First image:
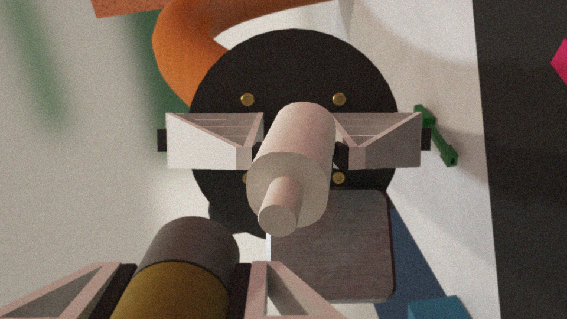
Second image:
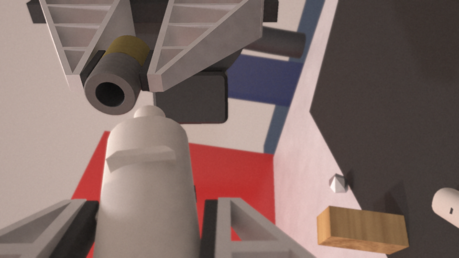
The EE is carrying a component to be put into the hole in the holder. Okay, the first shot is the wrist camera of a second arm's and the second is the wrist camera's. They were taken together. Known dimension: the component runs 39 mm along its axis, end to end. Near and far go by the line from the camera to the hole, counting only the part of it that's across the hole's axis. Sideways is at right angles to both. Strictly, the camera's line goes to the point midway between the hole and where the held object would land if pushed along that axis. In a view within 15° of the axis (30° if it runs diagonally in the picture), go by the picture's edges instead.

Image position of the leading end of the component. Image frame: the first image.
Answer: (277, 221)
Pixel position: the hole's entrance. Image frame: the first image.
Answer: (196, 253)
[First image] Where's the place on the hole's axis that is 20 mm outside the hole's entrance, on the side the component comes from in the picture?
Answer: (216, 195)
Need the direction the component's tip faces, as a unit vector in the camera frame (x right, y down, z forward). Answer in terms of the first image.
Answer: [-0.16, 0.43, -0.89]
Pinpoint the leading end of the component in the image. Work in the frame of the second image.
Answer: (149, 116)
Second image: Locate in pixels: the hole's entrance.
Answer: (110, 94)
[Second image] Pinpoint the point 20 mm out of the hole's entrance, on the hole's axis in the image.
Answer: (83, 145)
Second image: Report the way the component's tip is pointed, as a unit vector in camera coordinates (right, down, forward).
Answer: [-0.17, -0.66, 0.73]
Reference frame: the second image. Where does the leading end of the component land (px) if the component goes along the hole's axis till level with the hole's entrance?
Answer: (157, 93)
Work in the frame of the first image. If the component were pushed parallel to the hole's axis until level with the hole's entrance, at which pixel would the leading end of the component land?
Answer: (276, 254)
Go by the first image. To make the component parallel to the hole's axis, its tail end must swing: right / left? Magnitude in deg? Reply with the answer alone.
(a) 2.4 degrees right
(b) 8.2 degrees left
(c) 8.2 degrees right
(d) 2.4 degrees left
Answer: b
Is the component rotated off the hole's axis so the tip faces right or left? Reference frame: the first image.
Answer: left
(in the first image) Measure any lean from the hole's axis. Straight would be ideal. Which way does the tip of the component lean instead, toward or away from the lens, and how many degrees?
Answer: Away from the lens, 7.2°
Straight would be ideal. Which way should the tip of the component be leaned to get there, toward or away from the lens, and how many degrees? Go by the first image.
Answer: Toward the lens, 7.2°
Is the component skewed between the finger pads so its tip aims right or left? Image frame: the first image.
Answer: left
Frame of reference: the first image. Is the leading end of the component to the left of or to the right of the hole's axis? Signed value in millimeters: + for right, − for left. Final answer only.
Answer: 12
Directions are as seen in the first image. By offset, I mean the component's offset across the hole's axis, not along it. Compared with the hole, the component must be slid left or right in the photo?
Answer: Left
